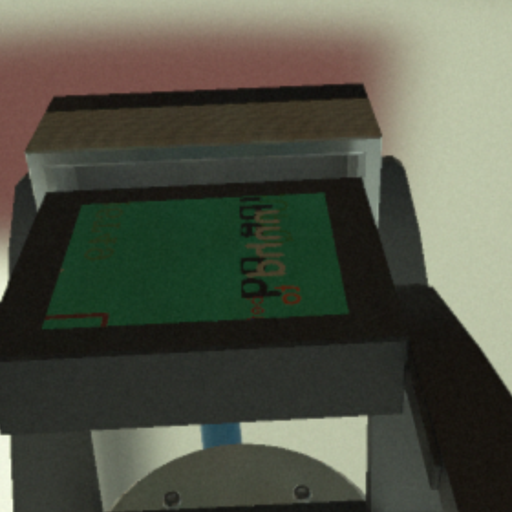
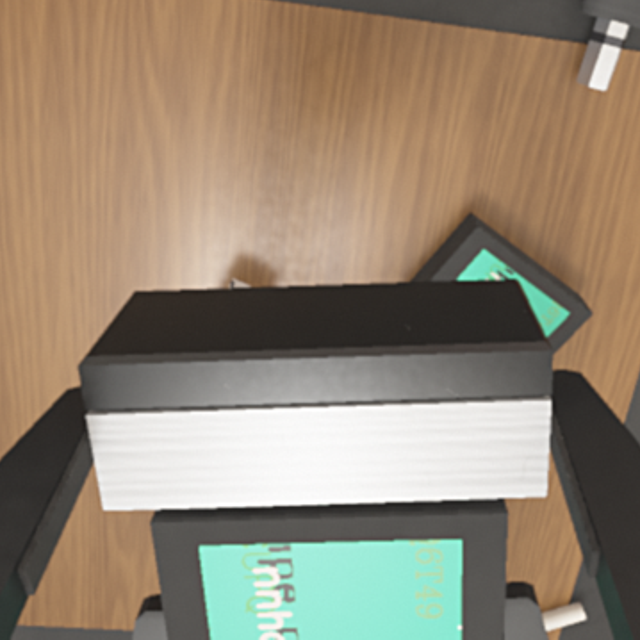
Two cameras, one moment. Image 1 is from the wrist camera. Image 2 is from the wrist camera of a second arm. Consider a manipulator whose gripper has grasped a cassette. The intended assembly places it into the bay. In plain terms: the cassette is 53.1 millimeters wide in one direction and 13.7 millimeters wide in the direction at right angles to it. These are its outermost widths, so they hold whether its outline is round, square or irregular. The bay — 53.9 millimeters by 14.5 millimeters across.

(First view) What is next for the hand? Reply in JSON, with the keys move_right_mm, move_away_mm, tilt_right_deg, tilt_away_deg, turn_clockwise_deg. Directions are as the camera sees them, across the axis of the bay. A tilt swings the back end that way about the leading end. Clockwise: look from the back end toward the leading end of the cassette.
{"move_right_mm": 0.0, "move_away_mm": -0.1, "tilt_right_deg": 0, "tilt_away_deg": 0, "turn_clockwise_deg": 0}

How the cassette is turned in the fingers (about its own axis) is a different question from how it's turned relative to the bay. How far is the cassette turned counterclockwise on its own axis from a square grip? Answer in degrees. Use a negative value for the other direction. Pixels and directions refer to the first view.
0
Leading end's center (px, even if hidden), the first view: (207, 216)
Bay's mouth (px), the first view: (208, 199)
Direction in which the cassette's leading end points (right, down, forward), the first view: [-0.04, -0.49, 0.87]
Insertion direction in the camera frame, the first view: [-0.03, -0.49, 0.87]
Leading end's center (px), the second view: (331, 484)
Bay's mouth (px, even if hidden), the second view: (329, 454)
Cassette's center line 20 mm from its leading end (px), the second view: (337, 585)
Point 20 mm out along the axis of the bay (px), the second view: (336, 558)
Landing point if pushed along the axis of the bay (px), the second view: (329, 454)
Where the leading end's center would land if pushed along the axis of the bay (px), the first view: (208, 199)
